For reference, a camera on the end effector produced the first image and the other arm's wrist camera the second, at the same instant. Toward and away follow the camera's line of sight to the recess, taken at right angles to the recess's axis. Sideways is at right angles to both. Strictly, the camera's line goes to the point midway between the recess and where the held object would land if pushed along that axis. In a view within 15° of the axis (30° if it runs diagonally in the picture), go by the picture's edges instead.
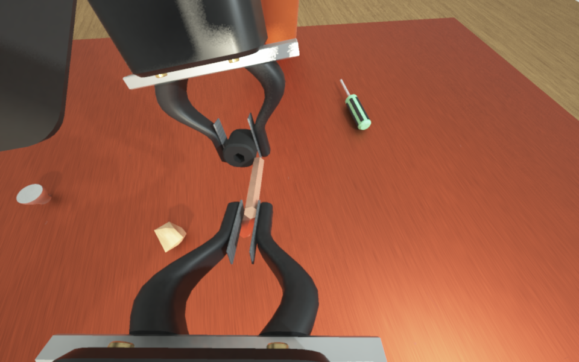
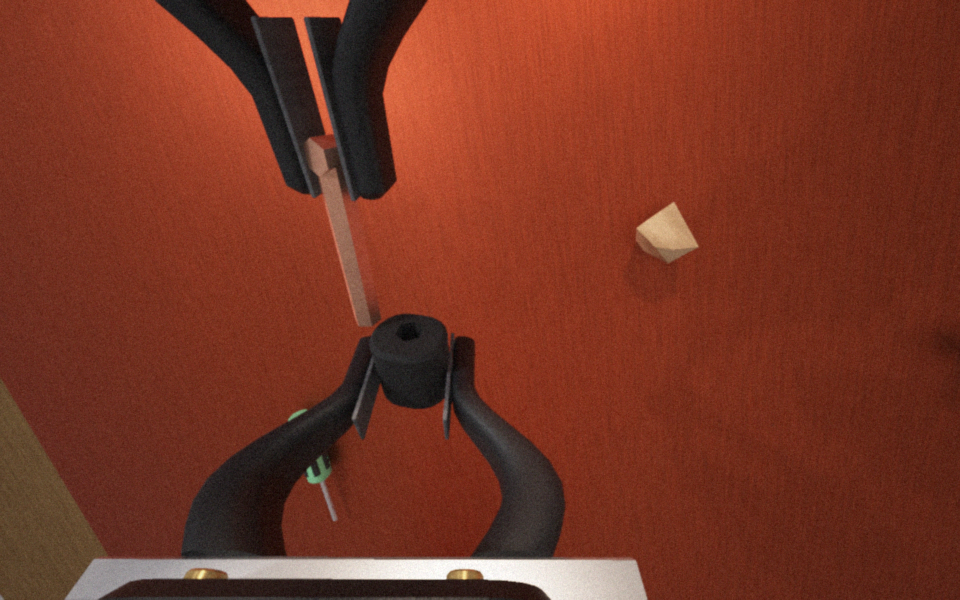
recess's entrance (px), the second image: (409,331)
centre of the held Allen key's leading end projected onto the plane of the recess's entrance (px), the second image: (369,321)
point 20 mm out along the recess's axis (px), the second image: (398,268)

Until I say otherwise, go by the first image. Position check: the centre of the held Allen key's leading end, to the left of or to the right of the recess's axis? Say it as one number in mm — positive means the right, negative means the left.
12.1
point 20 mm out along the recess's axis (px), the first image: (231,178)
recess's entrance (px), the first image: (239,158)
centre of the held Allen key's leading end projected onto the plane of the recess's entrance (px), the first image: (258,160)
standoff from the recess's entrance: 0.4 mm
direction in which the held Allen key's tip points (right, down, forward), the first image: [-0.01, -0.71, 0.71]
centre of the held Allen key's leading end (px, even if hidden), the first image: (258,160)

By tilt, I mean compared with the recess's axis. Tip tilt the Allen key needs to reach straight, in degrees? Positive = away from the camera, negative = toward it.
+4°

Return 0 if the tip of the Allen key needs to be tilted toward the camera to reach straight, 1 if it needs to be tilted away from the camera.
1
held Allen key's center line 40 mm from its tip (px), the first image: (250,212)

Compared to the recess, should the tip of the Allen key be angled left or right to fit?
Right.

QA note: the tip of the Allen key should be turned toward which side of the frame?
Right

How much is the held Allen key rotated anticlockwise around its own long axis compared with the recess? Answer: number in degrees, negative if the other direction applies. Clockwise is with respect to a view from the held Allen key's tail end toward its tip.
-18

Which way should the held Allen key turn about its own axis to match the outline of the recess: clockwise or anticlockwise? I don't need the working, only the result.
anticlockwise
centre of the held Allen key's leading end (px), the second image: (368,320)
